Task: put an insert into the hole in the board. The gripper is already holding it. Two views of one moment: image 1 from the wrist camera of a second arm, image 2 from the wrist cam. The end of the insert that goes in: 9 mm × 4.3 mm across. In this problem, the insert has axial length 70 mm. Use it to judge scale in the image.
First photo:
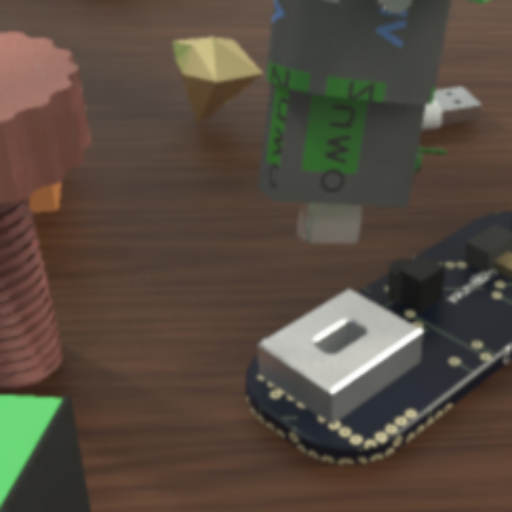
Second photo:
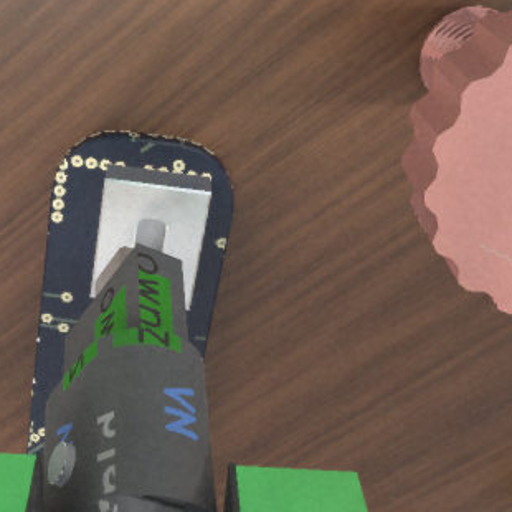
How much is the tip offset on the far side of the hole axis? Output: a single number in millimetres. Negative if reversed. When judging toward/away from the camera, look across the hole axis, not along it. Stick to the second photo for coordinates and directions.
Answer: -8.2
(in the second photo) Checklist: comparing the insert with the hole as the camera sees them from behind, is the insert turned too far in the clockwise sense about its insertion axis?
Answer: Yes
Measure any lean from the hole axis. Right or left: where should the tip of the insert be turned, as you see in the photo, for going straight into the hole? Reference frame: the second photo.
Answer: right
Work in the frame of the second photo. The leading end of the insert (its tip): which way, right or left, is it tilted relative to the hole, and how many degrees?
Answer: Left, 4°
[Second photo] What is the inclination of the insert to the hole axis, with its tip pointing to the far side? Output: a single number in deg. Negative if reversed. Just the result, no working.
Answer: -19
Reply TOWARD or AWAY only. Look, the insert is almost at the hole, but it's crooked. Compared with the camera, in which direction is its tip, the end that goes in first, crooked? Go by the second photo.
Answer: TOWARD
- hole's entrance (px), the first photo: (341, 335)
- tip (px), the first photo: (327, 239)
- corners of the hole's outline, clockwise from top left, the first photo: (310, 342), (350, 317), (370, 329), (331, 355)
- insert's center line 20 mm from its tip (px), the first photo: (347, 105)
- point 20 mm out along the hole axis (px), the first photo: (340, 238)
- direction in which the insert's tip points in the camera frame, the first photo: [-0.17, 0.93, 0.32]
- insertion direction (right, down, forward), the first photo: [-0.02, 0.80, 0.60]
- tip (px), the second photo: (120, 268)
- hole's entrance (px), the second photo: (148, 247)
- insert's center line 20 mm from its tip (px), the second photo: (122, 375)
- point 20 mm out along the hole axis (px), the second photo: (146, 301)
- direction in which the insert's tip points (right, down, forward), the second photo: [0.00, -0.76, 0.65]
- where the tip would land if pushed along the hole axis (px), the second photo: (126, 201)
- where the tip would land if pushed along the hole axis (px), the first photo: (328, 369)
